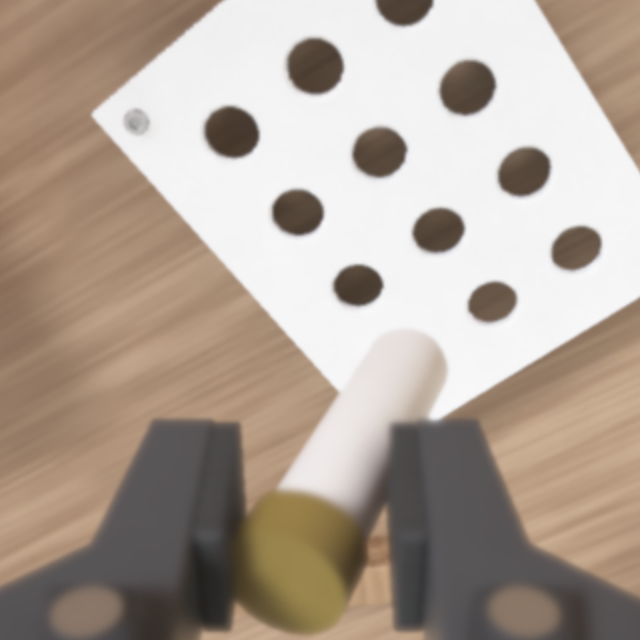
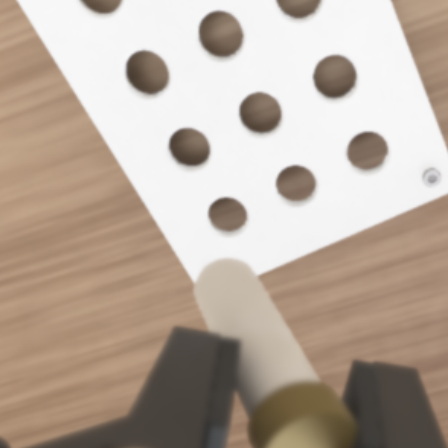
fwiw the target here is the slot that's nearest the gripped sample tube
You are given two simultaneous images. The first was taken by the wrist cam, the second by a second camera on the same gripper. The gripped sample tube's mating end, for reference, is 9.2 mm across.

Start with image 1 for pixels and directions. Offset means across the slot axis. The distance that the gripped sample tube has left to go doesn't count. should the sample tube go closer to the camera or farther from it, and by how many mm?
farther from the camera, 2.6 mm

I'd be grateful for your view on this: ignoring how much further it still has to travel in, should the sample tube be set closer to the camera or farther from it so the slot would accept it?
farther

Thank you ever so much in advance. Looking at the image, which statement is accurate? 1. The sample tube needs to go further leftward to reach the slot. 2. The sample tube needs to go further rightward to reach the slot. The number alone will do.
1

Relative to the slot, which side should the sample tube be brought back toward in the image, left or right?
Left

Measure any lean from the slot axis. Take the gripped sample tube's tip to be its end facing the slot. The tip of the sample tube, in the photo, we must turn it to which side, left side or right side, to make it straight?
left

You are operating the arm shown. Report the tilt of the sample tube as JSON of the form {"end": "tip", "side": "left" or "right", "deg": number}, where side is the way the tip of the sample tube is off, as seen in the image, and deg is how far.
{"end": "tip", "side": "right", "deg": 20}

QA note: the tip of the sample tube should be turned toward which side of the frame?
Left
